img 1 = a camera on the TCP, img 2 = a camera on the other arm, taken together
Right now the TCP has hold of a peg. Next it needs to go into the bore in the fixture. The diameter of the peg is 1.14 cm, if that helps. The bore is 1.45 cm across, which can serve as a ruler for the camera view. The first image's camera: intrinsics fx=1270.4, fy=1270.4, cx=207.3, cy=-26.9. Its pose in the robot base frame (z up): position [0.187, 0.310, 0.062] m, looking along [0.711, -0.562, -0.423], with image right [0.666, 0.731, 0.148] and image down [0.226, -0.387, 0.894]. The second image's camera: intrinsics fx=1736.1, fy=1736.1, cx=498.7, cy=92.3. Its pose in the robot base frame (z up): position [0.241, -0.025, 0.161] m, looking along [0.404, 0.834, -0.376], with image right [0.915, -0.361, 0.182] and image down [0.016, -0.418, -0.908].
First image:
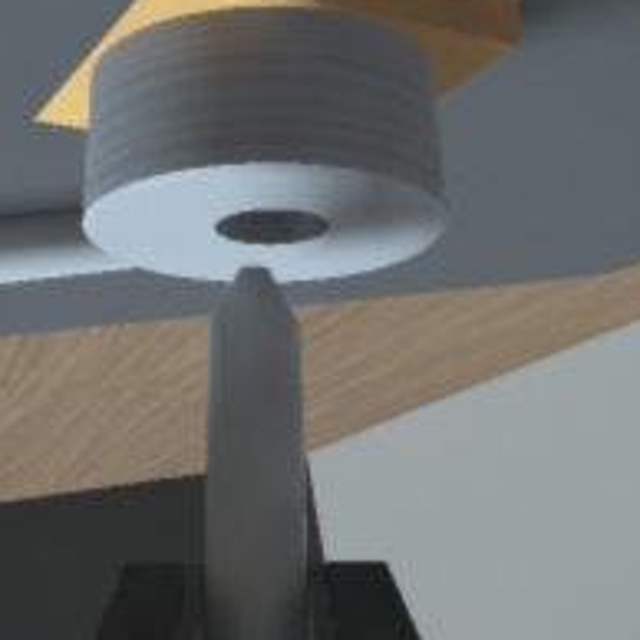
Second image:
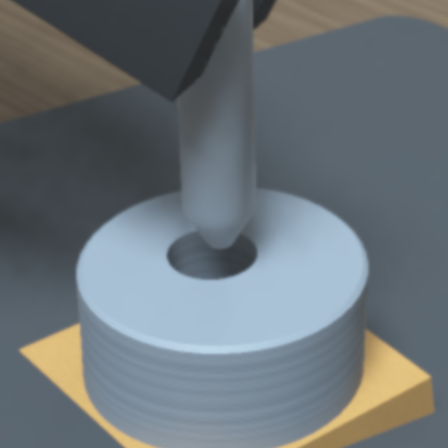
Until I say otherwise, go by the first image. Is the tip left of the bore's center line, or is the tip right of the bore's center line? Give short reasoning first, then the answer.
Tip at (254, 270), bore at (271, 227)
Gap along the axis ≈ 4.6 mm
Pushed straight in, it lands at (253, 234)
Its miss has a component of 18.6 px left
Scale that way ≈ 7.94 px/mm
Offset = 18.6 / 7.94 = 2.3 mm
=> left

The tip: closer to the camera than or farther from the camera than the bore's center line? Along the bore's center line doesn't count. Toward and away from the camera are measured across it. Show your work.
The first image: tip at (254, 270), bore at (271, 227)
The second image: tip at (220, 241), bore at (212, 253)
Let g be the gap along the axis, d the offset away from the first image's camera, and s the offset to the right in the first image
s ≈ -2.3 mm
In the first image it looks 5.2 mm out along the axis: 0.95 g + 0.31 d = 5.2
In the second image it looks 1.3 mm across the axis (right is positive): 0.88 d + 0.47 s = 1.3
Solving: g = 4.6 mm, d = 2.7 mm
=> farther

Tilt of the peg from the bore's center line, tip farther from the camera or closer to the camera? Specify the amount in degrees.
farther, 1°

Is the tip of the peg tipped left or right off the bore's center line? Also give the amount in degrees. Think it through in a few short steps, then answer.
Tip at (254, 270)
30 mm back along its center line: (255, 530)
If it were straight, that would be at (258, 530)
The difference has a component of 3.1 px left
At about 8.8 px/mm, that's 3.1 / 8.8 = 0.4 mm
Its back end leans asin(0.4 / 30) = 1° that way, so its tip points right
=> right, 1°
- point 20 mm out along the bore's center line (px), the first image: (276, 393)
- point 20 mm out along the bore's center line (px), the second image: (210, 147)
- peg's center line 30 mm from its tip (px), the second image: (215, 75)
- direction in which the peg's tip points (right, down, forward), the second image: [-0.05, 0.87, 0.49]
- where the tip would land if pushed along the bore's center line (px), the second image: (220, 265)
